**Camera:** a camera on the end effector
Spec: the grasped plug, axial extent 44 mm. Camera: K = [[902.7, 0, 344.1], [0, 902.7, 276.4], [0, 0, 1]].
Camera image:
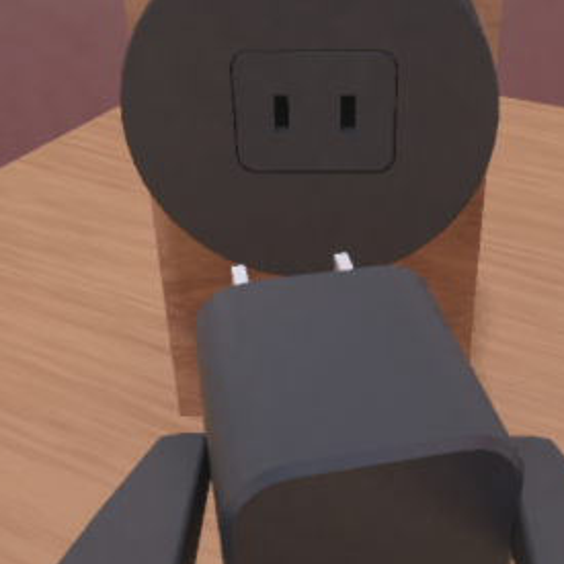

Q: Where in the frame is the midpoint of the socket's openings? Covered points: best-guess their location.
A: [314, 114]
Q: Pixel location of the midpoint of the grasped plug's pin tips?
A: [290, 279]
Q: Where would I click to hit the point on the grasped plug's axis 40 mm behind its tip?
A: [366, 521]
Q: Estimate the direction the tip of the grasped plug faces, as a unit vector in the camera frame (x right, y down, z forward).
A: [-0.22, -0.53, 0.82]
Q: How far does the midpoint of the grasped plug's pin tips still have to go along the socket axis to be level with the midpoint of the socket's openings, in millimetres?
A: 66.9 mm
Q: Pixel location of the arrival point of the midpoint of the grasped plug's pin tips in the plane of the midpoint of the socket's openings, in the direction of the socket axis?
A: [313, 83]
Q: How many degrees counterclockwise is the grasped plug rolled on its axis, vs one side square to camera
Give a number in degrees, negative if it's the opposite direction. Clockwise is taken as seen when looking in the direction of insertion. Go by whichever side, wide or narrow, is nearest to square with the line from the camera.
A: -13
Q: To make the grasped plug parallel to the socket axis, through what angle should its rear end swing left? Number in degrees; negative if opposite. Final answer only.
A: 13
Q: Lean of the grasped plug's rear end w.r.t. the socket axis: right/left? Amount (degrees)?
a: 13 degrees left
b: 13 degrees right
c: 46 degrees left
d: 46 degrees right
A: b
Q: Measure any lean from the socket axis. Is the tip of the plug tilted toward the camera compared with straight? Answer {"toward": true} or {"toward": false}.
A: {"toward": false}
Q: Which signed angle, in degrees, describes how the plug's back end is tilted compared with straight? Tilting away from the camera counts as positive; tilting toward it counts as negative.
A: -2°
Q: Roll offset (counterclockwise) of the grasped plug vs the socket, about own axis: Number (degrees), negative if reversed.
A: 0
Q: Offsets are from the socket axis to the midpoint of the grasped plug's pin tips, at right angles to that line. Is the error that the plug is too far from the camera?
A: No
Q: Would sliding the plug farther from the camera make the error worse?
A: No
